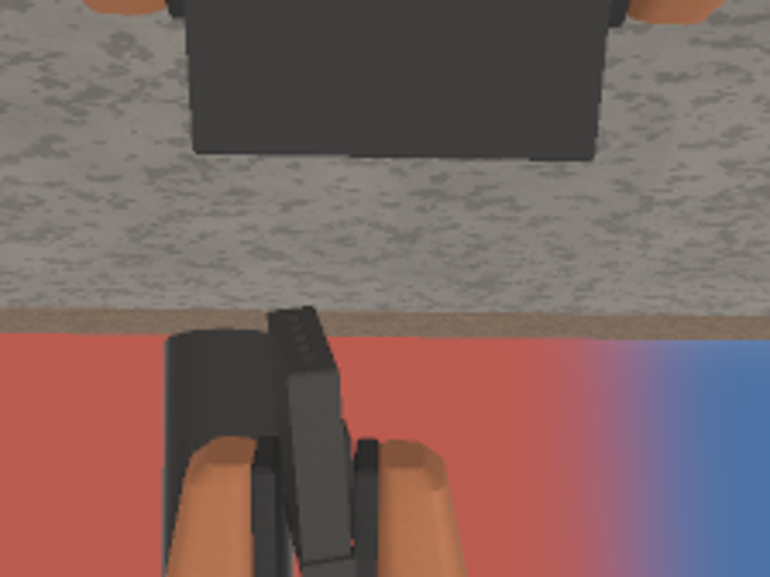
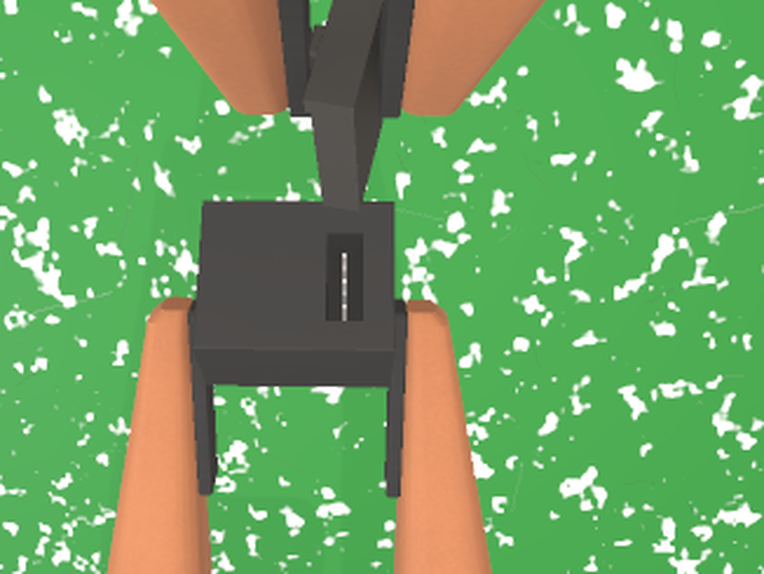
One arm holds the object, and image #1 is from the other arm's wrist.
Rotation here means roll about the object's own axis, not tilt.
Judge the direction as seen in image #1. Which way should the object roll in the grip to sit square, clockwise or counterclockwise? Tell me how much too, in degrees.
clockwise, 13°
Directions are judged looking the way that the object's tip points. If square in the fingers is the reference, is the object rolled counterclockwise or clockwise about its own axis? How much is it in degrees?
clockwise, 13°
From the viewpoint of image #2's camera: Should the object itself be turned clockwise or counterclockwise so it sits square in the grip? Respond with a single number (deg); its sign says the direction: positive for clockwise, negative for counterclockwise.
-13
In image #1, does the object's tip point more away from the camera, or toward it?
toward
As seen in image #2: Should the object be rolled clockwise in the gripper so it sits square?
no
